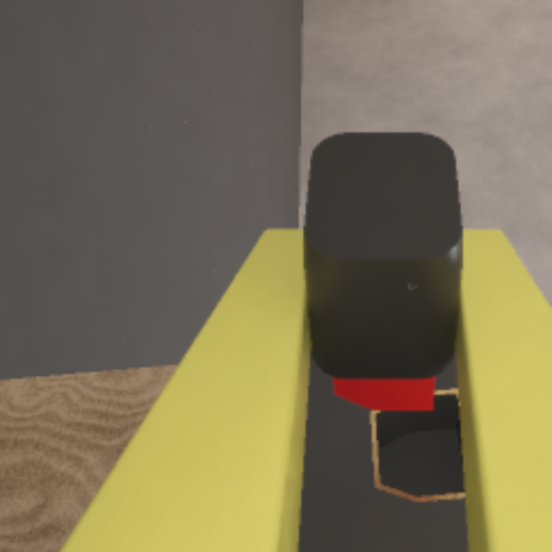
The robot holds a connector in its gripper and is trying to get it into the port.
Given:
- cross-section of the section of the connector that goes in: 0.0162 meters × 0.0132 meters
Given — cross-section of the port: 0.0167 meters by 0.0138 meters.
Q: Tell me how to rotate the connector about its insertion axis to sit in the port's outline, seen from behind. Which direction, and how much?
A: Counterclockwise, 4 degrees
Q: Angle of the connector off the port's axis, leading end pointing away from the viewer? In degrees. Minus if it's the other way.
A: 0
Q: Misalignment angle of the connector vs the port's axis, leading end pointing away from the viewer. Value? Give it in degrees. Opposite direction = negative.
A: 0
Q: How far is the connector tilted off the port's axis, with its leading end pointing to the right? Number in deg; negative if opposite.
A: -3
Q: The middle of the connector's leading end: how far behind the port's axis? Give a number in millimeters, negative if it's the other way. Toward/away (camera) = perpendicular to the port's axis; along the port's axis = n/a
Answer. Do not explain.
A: 0
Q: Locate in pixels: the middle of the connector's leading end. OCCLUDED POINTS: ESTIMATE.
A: [383, 359]
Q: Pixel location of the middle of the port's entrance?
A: [420, 444]
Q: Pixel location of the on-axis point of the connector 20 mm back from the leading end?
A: [383, 266]
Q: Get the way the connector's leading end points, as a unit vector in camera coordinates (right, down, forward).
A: [0.00, 0.77, 0.64]
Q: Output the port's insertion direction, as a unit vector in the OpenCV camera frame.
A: [0.05, 0.77, 0.63]
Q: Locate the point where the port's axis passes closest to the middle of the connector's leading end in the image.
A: [417, 359]
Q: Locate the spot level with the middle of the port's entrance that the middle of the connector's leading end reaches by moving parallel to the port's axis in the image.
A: [390, 443]
